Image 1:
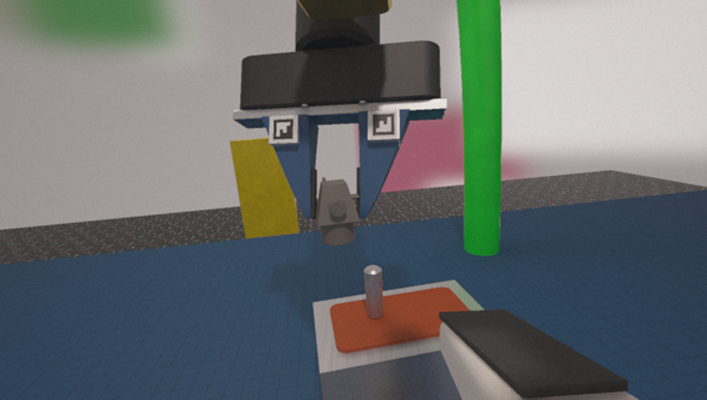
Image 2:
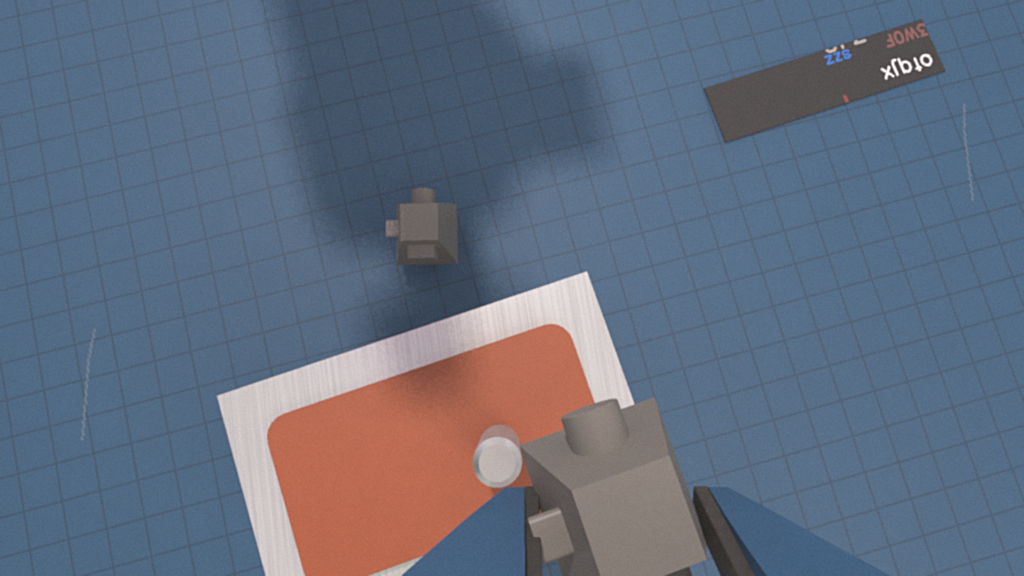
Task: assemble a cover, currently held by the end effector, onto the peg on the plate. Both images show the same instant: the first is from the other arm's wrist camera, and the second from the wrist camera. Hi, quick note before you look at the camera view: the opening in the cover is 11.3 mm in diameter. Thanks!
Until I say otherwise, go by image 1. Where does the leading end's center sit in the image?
(338, 239)
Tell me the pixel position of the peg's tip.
(372, 268)
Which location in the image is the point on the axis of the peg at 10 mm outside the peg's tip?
(371, 252)
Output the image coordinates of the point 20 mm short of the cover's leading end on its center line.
(335, 206)
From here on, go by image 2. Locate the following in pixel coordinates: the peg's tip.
(497, 463)
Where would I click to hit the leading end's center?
(599, 477)
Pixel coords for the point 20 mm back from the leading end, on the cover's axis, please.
(619, 500)
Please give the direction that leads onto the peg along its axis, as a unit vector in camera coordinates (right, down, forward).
[-0.02, 0.14, 0.99]
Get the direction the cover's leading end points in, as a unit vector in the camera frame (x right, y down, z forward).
[-0.02, 0.14, 0.99]
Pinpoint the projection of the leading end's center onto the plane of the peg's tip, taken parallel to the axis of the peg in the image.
(587, 462)
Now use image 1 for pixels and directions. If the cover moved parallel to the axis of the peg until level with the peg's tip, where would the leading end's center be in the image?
(341, 268)
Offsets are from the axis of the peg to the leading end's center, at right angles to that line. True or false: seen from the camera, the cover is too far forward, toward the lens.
False
